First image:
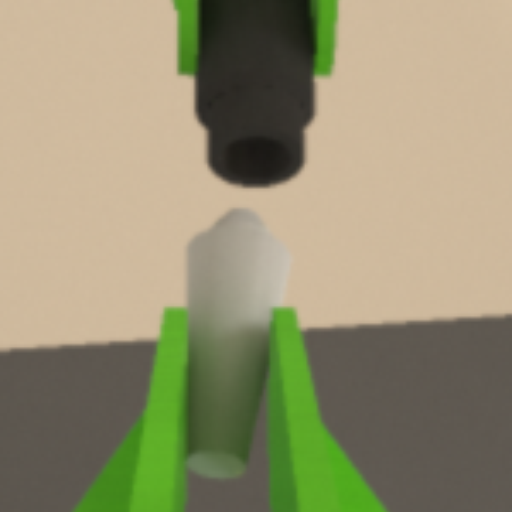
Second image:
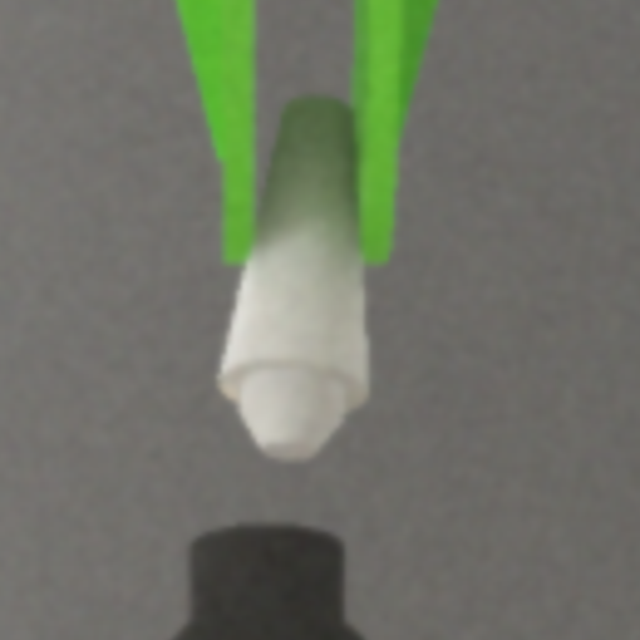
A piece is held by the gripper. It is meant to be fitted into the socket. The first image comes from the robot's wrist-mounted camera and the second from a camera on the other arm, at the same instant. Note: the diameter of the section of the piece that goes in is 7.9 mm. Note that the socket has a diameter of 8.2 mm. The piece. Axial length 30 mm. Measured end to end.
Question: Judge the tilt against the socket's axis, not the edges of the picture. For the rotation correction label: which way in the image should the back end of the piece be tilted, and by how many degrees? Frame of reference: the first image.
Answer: Right, 5.3°

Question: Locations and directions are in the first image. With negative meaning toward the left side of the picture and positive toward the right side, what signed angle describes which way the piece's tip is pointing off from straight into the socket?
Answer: +5.3°

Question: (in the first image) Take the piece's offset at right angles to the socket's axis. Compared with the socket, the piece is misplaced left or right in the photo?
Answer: Left
